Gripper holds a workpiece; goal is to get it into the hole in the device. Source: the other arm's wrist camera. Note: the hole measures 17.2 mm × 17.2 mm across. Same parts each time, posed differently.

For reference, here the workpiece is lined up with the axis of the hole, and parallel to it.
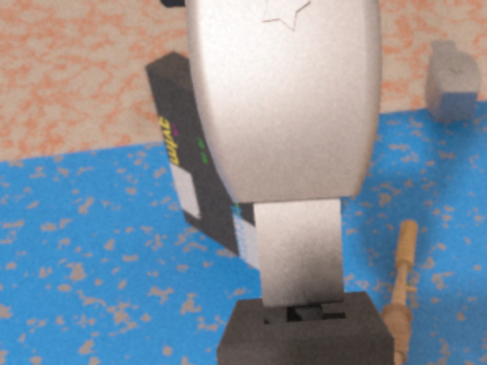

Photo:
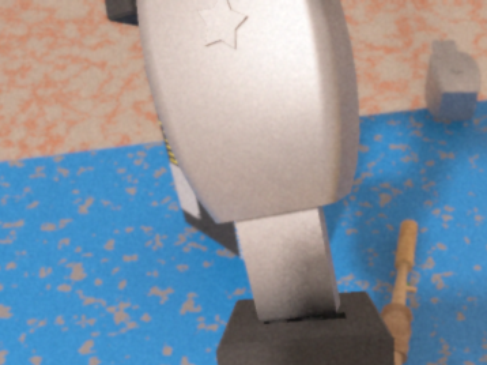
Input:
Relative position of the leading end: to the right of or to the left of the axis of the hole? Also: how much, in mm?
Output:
0.6 mm right

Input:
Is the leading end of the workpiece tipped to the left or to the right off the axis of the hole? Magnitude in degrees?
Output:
7 deg right

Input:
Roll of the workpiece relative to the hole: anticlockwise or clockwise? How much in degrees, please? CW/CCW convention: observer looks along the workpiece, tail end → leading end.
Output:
15 deg clockwise
